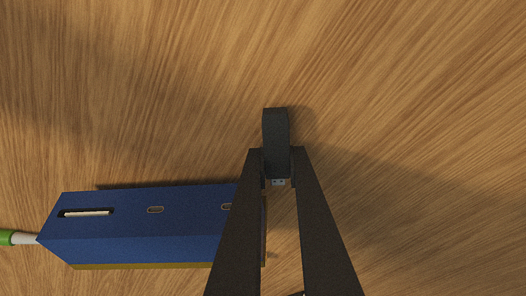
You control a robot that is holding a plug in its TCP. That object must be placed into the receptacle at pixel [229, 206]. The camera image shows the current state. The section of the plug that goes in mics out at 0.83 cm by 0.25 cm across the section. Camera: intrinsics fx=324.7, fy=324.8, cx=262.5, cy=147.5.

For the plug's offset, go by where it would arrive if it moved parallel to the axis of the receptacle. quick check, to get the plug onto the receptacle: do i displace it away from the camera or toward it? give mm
toward the camera, 2.4 mm
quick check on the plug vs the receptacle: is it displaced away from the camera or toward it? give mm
away from the camera, 2.4 mm
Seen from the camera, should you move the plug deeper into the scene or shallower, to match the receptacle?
Shallower
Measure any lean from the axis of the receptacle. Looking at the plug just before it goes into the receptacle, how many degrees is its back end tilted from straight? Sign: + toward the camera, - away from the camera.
-6°
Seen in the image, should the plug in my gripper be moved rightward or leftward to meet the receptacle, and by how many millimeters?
Leftward, 28.5 mm
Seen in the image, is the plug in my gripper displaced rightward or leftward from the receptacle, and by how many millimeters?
Rightward, 28.5 mm
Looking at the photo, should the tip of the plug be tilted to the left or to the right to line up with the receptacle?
To the right.
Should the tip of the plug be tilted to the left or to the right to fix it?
The tip should be tilted to the right.
